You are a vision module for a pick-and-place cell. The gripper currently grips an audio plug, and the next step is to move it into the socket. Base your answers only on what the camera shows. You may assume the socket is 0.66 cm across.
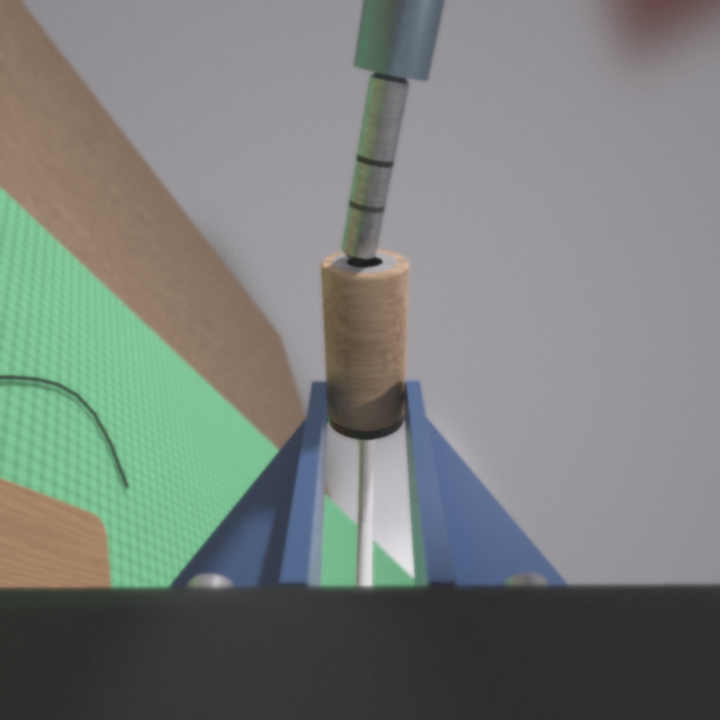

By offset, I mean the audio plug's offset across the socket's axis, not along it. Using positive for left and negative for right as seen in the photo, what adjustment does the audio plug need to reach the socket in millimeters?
-1.2 mm
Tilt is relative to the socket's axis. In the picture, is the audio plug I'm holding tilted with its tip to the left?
Yes
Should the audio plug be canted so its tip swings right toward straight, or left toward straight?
Right
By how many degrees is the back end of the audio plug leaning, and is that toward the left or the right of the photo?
11°, toward the right.
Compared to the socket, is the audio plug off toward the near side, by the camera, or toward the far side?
Toward the far side, 1.3 mm.
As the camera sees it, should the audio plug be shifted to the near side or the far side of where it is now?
the near side
